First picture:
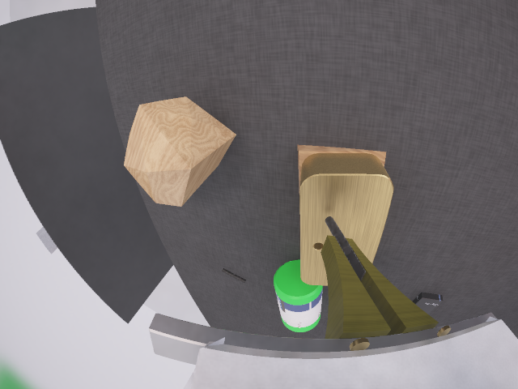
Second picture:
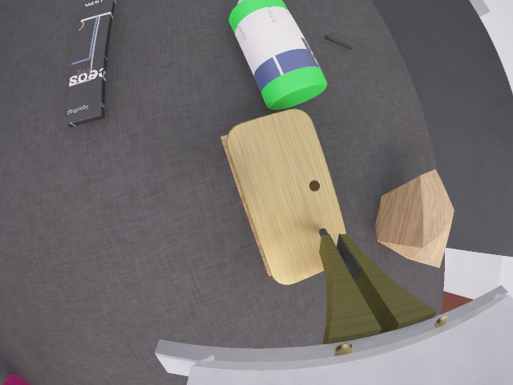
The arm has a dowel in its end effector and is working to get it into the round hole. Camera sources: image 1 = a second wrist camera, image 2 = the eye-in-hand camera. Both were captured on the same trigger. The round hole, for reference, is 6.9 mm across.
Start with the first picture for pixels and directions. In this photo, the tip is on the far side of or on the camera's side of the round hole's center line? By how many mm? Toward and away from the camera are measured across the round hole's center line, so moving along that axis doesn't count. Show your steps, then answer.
The first picture: tip at (329, 219), round hole at (318, 246)
The second picture: tip at (322, 231), round hole at (314, 185)
Let g be the gap along the axis, d the offset away from the first picture's camera, and s the offset to the right in the first picture
s ≈ 7.2 mm
In the first picture it looks -15.4 mm out along the axis: 0.74 g + 0.67 d - 0.02 s = -15.4
In the second picture it looks 27.3 mm across the axis (down is positive): -0.9 d + 0.44 s = 27.3
Solving: g = 3.7 mm, d = -26.8 mm
Answer: Camera's side, 26.8 mm
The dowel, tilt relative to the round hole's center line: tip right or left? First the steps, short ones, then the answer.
Tip at (329, 219)
30 mm back along its center line: (345, 247)
If it were straight, that would be at (331, 260)
The difference has a component of 13.9 px right
At about 2.06 px/mm, that's 13.9 / 2.06 = 6.7 mm
Its back end leans asin(6.7 / 30) = 13° that way, so its tip points left
Answer: Left
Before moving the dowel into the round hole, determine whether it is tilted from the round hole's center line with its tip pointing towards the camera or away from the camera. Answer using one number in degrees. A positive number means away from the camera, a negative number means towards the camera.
13
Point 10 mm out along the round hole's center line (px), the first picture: (318, 257)
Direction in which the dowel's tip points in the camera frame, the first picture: [0.00, -0.31, 0.95]
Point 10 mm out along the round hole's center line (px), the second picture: (321, 186)
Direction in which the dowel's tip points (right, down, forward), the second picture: [0.00, -0.31, 0.95]
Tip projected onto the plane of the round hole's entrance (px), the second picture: (320, 230)
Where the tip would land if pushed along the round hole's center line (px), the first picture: (328, 215)
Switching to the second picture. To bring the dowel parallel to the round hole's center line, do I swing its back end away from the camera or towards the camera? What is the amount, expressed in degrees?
Hard to tell from this view: somewhere between 3° towards and 34° away. A closer look or another angle would help.
